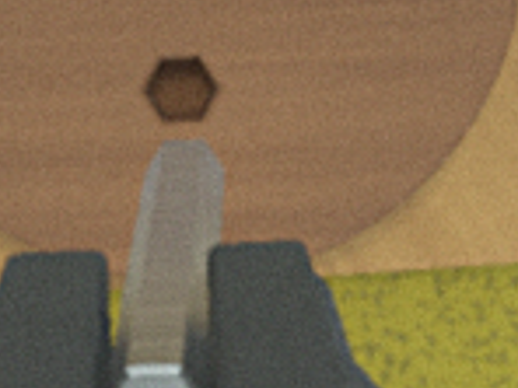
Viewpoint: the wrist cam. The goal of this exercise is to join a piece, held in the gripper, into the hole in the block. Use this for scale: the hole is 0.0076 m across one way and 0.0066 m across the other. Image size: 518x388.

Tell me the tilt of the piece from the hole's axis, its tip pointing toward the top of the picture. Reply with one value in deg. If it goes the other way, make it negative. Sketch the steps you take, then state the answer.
Tip at (185, 170)
30 mm back along its center line: (168, 308)
If it were straight, that would be at (189, 259)
The difference has a component of 49.3 px toward the bottom of the picture
At about 13.82 px/mm, that's 49.3 / 13.82 = 3.6 mm
Its tail end leans asin(3.6 / 30) = 7° that way, so its tip points toward the top of the picture
Answer: 7

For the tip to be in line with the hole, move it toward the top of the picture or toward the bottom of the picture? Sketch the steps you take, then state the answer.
Tip at (185, 170), hole at (181, 91)
Gap along the axis ≈ 22.1 mm
Pushed straight in, it lands at (183, 123)
Its miss has a component of 32.3 px toward the bottom of the picture
Scale that way ≈ 9.99 px/mm
Offset = 32.3 / 9.99 = 3.2 mm
Answer: up
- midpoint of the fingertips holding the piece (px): (161, 365)
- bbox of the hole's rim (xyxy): [144, 57, 217, 124]
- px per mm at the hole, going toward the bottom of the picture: 10.0
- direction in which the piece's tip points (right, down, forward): [-0.10, -0.26, 0.96]
